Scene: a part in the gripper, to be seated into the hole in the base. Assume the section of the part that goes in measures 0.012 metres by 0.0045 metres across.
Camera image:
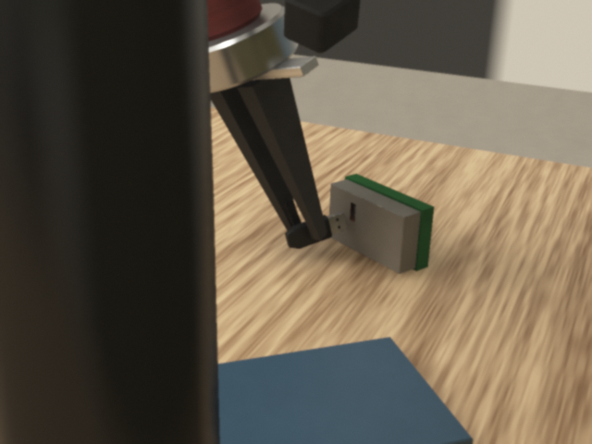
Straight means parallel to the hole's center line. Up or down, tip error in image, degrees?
Up 3°
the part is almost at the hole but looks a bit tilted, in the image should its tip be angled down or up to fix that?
its tip should be angled down.
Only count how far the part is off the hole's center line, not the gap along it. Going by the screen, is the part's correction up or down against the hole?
The correction is up on the screen.
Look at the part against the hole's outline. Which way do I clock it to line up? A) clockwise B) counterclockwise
A
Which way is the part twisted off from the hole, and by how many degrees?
Counterclockwise, 14°
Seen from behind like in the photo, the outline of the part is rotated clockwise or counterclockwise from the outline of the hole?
counterclockwise
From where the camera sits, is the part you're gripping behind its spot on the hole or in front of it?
Behind
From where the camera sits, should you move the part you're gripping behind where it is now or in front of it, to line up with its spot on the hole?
In front
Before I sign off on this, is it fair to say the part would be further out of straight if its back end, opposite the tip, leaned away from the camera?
Yes
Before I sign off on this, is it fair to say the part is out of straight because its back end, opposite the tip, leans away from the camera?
Yes
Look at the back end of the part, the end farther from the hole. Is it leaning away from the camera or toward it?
Away
